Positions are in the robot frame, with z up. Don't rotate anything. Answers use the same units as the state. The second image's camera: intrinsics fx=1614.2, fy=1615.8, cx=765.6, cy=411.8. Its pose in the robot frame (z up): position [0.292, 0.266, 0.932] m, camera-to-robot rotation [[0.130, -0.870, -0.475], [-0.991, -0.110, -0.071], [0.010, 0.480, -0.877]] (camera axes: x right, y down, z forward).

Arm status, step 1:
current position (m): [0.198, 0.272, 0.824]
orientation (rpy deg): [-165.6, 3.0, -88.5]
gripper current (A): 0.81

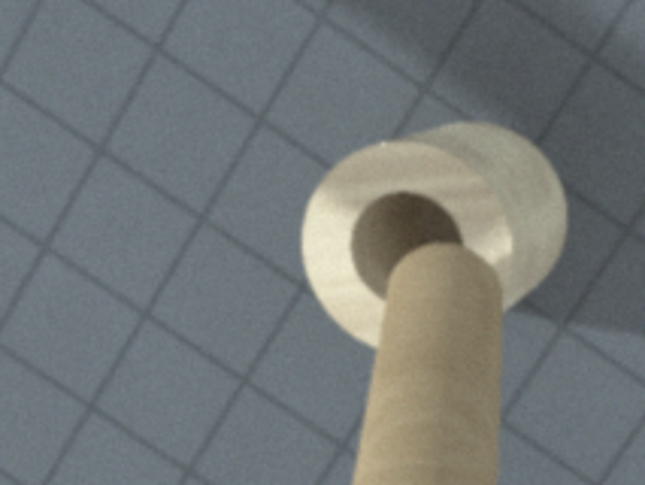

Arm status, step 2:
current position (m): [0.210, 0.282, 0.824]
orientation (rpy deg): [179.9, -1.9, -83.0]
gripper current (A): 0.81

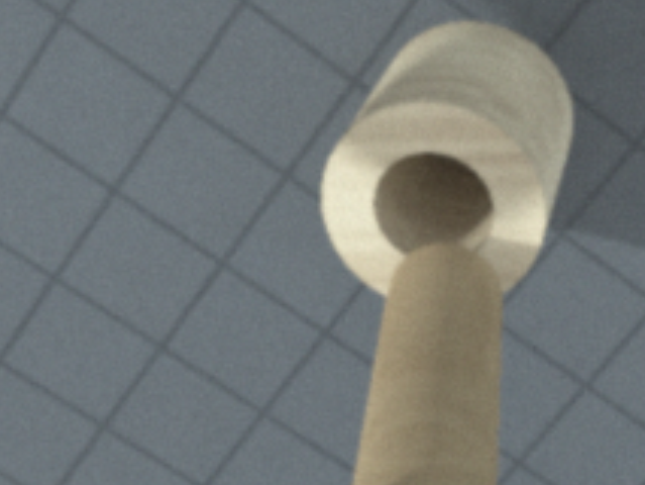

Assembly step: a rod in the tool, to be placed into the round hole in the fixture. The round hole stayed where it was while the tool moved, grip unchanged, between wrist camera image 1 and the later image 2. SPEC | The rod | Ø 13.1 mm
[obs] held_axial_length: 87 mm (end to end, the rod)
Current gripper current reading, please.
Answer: 0.81 A
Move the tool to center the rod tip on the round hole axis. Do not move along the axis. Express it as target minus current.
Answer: [0.008, 0.002, 0.000]
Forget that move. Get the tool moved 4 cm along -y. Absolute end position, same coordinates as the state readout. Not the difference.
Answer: [0.210, 0.242, 0.824]
